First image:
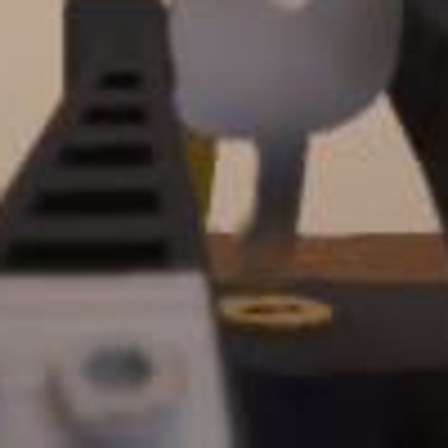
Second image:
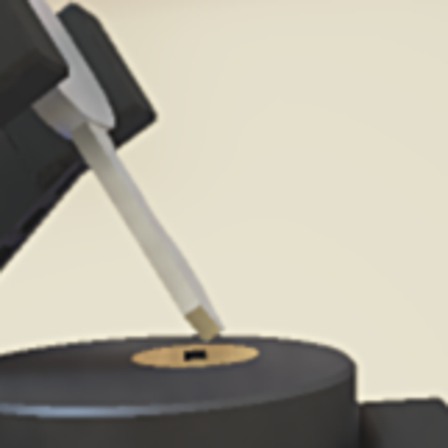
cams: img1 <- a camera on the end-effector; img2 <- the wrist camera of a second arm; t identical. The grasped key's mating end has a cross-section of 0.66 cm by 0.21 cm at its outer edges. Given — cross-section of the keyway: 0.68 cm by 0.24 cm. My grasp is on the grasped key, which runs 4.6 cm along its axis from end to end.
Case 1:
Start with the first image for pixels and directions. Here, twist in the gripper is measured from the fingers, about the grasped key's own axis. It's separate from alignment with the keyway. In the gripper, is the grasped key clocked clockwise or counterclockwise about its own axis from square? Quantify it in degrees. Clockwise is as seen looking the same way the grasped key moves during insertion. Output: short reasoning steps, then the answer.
Across its tip, its midline runs from [246, 292] to [265, 290]
Square in the fingers, that would run from [246, 292] to [265, 290]
So it's rolled about 0°
Answer: 0°
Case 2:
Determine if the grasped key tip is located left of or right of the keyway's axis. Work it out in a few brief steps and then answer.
Tip at [255, 291], keyway at [272, 309]
Gap along the axis ≈ 1.7 mm
Pushed straight in, it lands at [253, 306]
Its miss has a component of 19.4 px left
Scale that way ≈ 9.45 px/mm
Offset = 19.4 / 9.45 = 2.1 mm
Answer: left
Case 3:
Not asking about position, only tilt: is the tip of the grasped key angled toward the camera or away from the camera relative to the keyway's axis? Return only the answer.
away
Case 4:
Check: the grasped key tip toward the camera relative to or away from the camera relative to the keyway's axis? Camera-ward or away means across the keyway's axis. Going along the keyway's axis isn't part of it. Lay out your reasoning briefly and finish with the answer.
The first image: tip at [255, 291], keyway at [272, 309]
The second image: tip at [215, 335], keyway at [195, 355]
Let g be the gap along the axis, d the offset away from the first image's camera, and s the offset to the right in the first image
s ≈ -2.0 mm
In the first image it looks 2.0 mm out along the axis: 0.97 g + 0.25 d = 2.0
In the second image it looks 2.1 mm across the axis (right is positive): 0.91 d - 0.42 s = 2.1
Solving: g = 1.7 mm, d = 1.4 mm
Answer: away
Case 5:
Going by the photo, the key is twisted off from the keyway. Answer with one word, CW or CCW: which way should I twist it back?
CCW
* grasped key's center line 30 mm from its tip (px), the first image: [279, 82]
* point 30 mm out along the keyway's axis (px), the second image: [180, 36]
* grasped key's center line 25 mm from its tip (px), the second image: [83, 123]
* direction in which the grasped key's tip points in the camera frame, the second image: [0.53, 0.85, 0.01]
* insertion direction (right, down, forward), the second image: [0.05, 0.96, 0.27]
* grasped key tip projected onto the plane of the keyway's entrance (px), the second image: [215, 352]
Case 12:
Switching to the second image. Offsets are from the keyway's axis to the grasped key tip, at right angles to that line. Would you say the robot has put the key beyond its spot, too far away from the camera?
Yes
